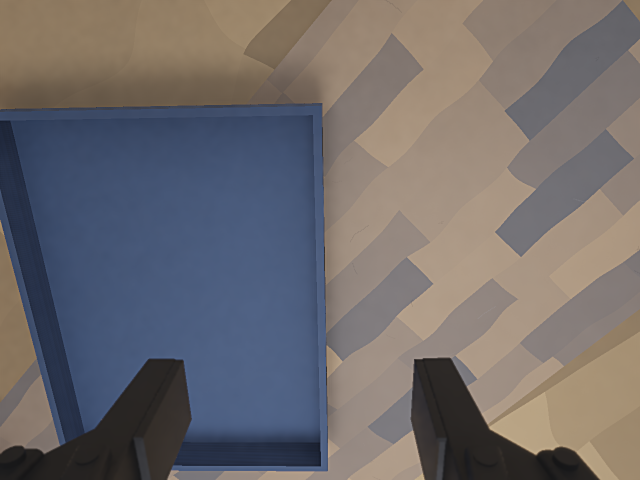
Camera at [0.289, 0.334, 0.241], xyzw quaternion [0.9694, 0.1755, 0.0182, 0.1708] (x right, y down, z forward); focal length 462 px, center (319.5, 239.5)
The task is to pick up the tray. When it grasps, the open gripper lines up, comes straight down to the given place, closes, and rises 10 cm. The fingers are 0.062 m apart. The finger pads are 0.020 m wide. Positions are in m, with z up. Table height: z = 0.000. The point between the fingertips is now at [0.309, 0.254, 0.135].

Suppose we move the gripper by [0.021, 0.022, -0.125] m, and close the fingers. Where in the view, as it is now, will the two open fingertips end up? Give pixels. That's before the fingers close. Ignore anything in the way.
[307, 215] and [427, 214]

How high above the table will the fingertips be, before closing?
0.010 m

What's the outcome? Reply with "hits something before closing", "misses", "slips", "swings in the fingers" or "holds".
holds

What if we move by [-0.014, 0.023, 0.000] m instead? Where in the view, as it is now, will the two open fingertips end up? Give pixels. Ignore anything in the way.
[159, 303] and [399, 301]
